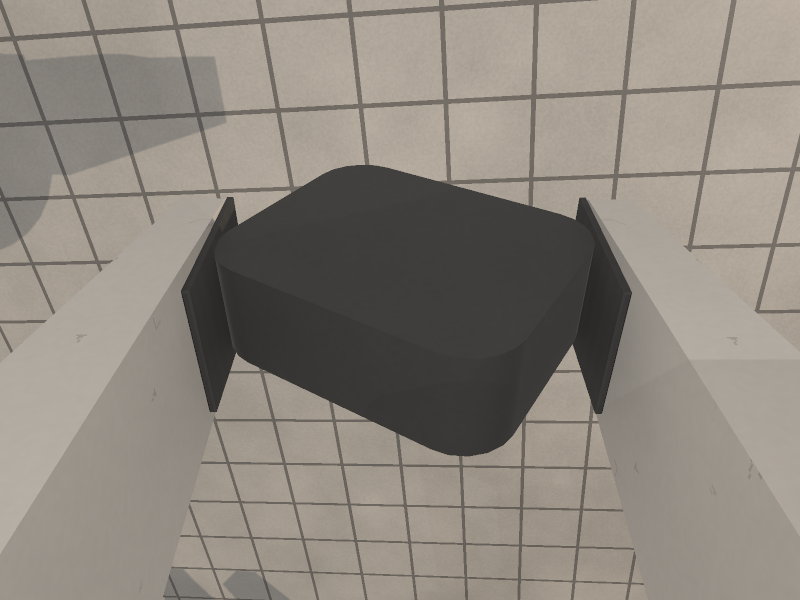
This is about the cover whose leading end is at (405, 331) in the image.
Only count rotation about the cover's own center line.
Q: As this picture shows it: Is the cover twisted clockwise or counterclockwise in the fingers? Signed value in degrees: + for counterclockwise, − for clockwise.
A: -31.8

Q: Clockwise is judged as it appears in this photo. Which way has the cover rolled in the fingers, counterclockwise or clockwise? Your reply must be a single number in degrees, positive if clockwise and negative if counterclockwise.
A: +31.8

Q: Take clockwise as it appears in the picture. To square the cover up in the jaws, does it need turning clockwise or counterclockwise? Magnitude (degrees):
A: Counterclockwise, 31.8 degrees

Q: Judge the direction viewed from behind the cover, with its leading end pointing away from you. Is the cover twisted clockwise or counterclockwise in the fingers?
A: Clockwise
